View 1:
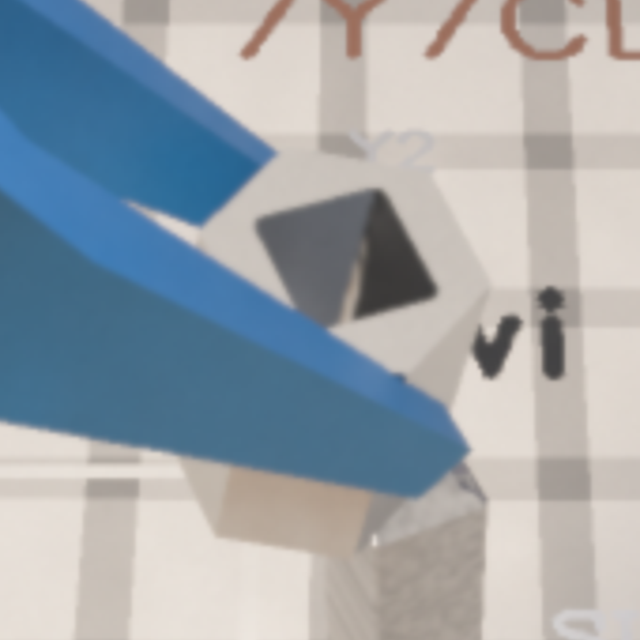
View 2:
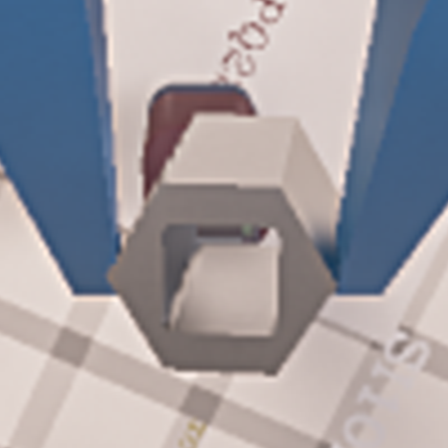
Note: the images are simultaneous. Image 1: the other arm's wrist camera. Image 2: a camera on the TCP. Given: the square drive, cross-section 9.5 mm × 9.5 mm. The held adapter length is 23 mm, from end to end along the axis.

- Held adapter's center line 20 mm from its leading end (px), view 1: [338, 288]
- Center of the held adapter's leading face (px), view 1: [296, 451]
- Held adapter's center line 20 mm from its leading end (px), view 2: [224, 267]
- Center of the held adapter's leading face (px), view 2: [245, 198]
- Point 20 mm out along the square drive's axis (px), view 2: [220, 317]
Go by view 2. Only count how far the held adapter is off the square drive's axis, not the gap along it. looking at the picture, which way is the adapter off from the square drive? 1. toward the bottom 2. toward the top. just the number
2
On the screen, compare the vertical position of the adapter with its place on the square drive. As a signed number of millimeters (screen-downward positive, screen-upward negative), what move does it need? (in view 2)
+7.3 mm
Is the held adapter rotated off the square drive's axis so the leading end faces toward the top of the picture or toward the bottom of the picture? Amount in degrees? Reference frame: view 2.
Up, 6.7°
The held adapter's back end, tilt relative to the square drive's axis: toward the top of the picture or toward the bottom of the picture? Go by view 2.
Down
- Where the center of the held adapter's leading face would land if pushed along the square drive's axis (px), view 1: [296, 466]
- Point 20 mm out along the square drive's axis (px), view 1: [406, 282]
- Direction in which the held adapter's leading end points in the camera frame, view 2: [0.14, -0.35, 0.93]
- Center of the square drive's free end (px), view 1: [404, 463]
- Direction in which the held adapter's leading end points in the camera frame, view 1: [-0.16, 0.57, 0.80]
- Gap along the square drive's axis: 1.8 mm
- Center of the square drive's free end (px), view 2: [214, 264]
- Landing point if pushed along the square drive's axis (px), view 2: [244, 194]
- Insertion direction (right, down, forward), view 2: [0.00, -0.24, 0.97]
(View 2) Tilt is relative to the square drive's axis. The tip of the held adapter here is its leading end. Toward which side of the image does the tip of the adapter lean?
Right
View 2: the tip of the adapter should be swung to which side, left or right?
left
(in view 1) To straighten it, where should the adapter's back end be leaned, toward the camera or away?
It should be leaned away from the camera.
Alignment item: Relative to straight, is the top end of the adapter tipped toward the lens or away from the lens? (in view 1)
The top end is tipped 4.5° toward the lens.
